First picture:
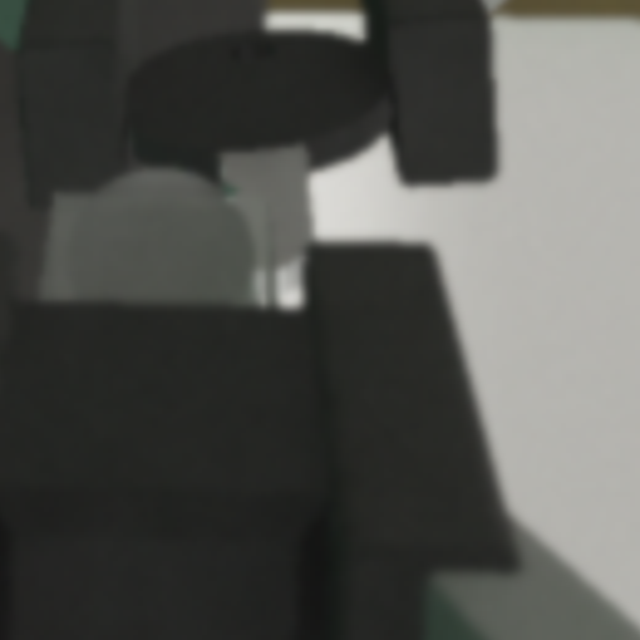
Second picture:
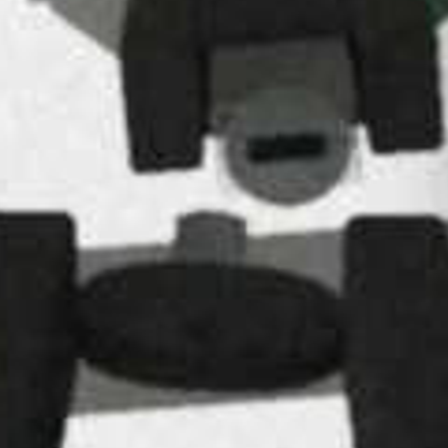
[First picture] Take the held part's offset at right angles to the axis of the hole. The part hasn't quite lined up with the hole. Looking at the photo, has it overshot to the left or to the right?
It has overshot to the right.

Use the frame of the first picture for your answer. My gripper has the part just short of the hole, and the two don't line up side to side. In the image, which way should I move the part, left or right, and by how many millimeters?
Left, 8 mm

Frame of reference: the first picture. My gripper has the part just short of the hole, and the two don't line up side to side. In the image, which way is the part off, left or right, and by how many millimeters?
Right, 8 mm

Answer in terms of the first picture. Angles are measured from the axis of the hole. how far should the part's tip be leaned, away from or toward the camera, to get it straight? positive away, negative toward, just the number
-7°

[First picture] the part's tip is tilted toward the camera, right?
no

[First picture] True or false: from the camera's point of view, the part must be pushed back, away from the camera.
False
